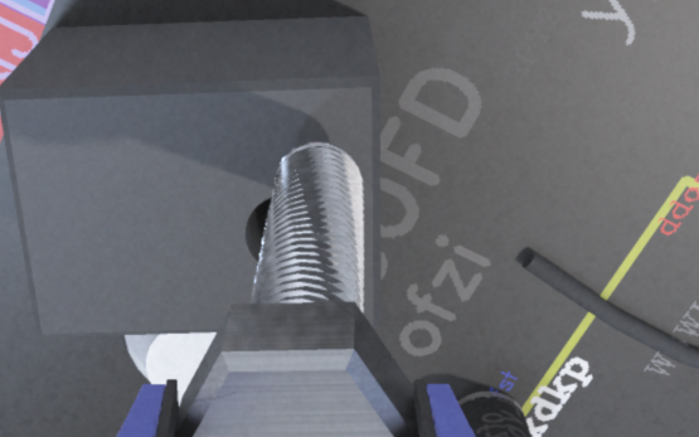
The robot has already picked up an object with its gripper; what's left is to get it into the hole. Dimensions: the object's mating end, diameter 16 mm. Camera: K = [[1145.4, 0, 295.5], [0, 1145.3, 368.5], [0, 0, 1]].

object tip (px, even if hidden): (318, 183)
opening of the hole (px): (287, 234)
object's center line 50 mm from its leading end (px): (306, 308)
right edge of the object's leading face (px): (359, 184)
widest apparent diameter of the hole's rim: 85 px
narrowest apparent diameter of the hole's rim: 79 px
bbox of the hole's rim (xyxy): [245, 194, 330, 273]
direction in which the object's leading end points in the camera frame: [0.05, -0.49, 0.87]
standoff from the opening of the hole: 11 mm
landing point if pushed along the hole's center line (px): (318, 163)
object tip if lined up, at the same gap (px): (286, 257)
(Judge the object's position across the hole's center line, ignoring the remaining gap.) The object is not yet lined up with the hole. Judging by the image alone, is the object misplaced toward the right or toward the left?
Toward the right
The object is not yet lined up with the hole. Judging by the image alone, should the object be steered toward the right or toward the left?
Toward the left
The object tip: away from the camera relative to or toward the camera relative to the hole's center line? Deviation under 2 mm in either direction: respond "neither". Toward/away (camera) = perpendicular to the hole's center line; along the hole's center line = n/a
toward
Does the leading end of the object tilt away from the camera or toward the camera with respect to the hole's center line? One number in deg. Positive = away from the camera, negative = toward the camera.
-0.8
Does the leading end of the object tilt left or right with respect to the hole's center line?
right
